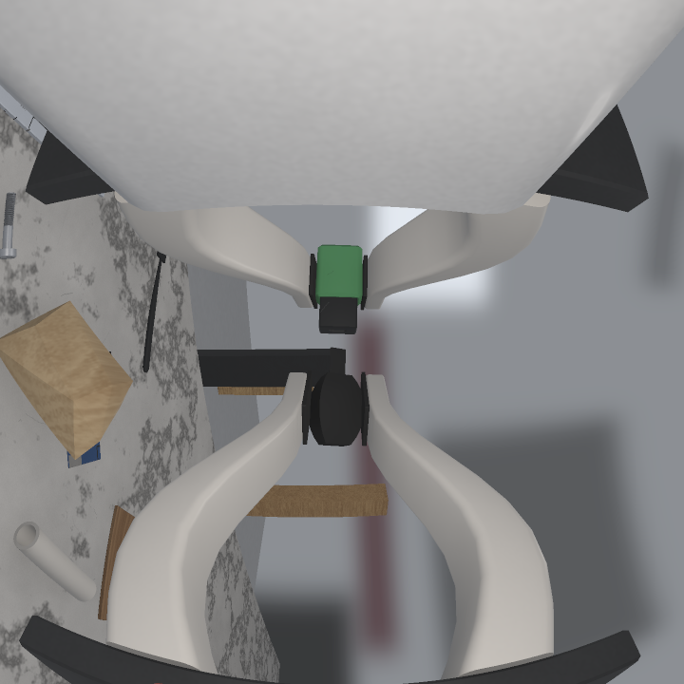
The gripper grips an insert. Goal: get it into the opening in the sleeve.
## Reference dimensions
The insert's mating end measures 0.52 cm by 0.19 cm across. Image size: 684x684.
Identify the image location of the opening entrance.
(337, 330)
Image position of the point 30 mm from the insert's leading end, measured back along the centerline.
(334, 445)
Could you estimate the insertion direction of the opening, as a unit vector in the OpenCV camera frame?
[0.02, -0.97, 0.22]
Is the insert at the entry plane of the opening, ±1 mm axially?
No
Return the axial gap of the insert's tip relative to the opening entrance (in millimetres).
6 mm
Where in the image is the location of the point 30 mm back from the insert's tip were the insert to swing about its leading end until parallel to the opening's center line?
(334, 445)
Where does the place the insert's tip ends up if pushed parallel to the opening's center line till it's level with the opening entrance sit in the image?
(337, 330)
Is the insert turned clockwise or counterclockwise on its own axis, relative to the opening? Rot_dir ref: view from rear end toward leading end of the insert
Clockwise
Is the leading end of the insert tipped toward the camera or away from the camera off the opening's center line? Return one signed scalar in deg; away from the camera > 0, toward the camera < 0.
7.8
